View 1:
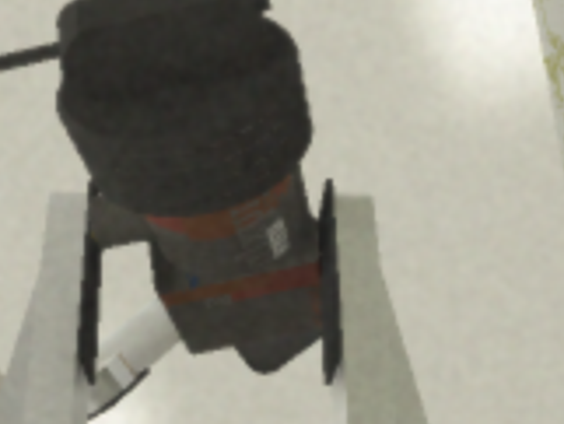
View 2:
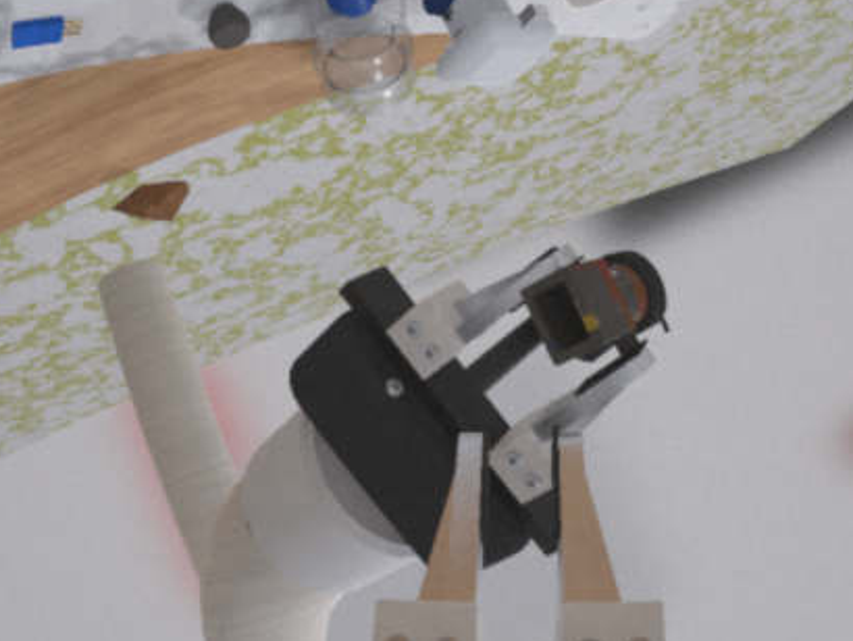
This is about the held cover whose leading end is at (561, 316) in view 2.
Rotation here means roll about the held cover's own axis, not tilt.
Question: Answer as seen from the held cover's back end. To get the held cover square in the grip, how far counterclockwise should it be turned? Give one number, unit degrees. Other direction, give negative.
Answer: -8.7
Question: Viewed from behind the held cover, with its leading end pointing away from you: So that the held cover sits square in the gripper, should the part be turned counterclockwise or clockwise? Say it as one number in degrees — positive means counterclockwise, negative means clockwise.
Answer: -8.7
